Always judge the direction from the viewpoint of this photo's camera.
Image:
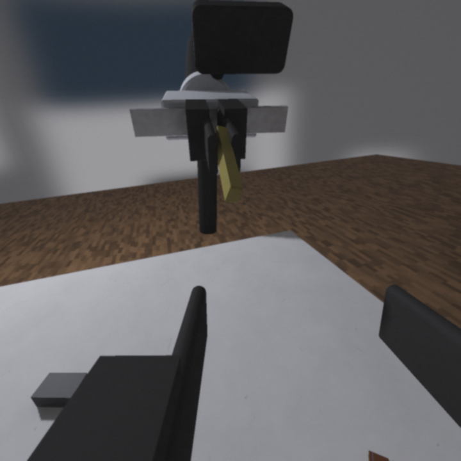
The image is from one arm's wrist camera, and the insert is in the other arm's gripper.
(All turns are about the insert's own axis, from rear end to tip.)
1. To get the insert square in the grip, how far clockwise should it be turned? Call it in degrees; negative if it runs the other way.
-15

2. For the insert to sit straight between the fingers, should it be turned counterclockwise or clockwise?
Counterclockwise
